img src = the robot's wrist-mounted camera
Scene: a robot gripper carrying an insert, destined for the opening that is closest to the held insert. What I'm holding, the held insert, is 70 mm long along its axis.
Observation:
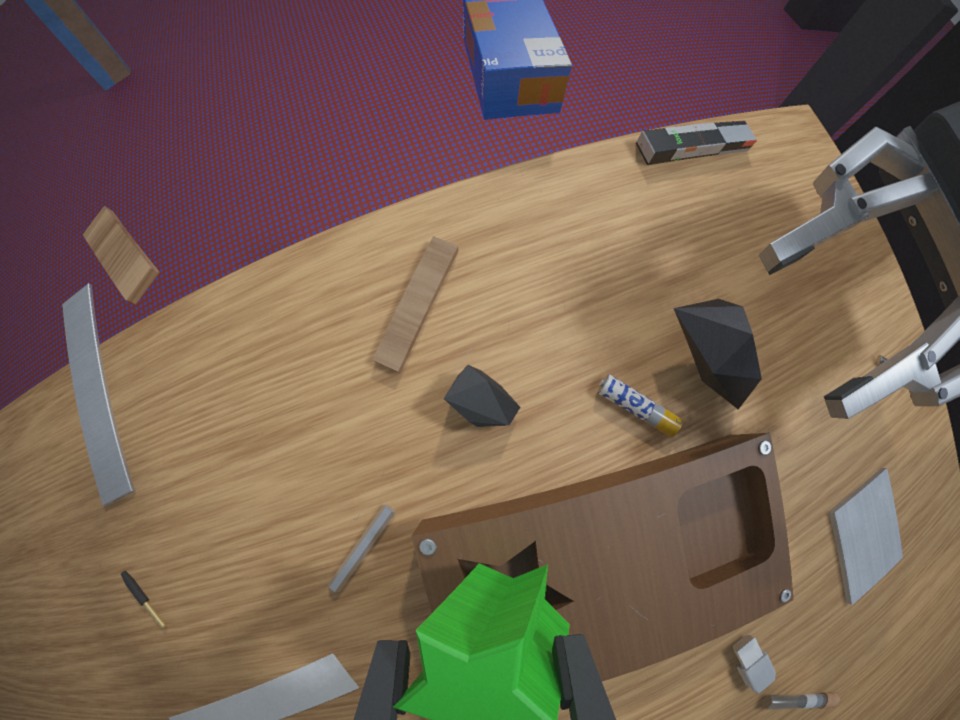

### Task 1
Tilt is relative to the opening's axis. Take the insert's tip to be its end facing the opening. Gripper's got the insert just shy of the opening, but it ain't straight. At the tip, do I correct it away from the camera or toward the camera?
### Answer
Toward
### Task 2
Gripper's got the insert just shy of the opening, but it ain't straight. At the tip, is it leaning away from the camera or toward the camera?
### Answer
Away
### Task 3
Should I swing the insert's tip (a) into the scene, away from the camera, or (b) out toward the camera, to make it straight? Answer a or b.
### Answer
b
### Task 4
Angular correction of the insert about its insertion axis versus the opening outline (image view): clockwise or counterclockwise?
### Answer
counterclockwise
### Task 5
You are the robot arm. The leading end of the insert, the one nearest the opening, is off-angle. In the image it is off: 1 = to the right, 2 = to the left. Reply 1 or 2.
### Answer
1
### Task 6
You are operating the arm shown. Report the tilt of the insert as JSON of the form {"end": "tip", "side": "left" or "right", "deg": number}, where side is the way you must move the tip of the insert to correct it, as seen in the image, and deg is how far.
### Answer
{"end": "tip", "side": "left", "deg": 13.0}
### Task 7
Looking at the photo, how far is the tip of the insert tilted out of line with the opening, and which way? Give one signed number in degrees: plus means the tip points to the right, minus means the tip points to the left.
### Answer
13.0°
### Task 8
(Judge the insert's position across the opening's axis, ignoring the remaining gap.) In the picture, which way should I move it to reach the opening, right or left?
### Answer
left
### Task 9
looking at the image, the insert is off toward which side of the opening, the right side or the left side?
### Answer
the right side
